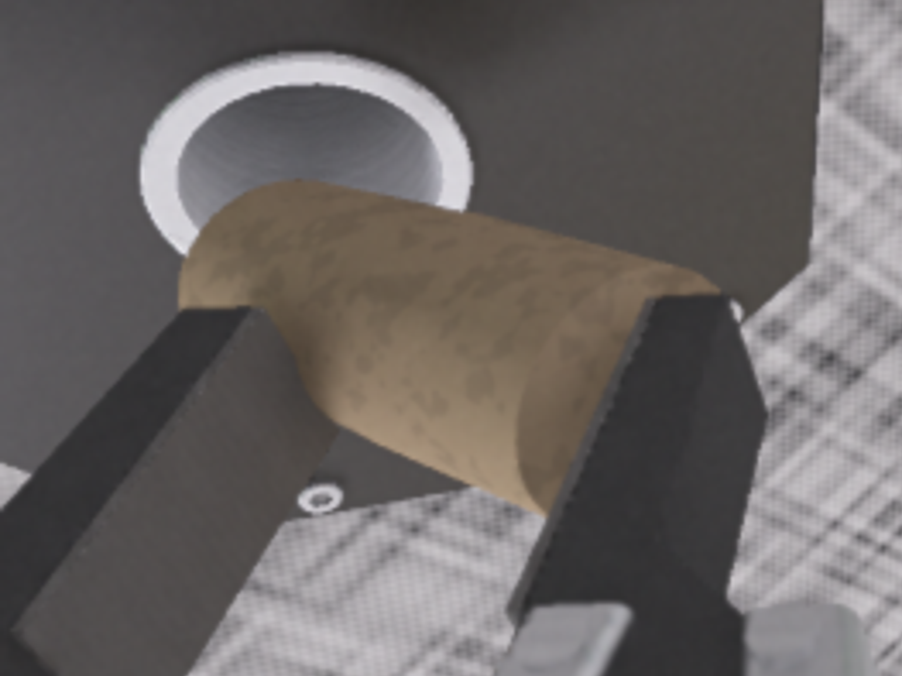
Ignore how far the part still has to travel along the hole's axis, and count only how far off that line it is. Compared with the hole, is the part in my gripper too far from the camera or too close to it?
It's too close to the camera.
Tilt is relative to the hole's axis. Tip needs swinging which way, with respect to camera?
Toward the camera.
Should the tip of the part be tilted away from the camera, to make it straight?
No
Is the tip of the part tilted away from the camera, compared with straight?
Yes
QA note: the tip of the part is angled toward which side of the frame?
Left
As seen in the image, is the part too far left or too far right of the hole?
Too far left
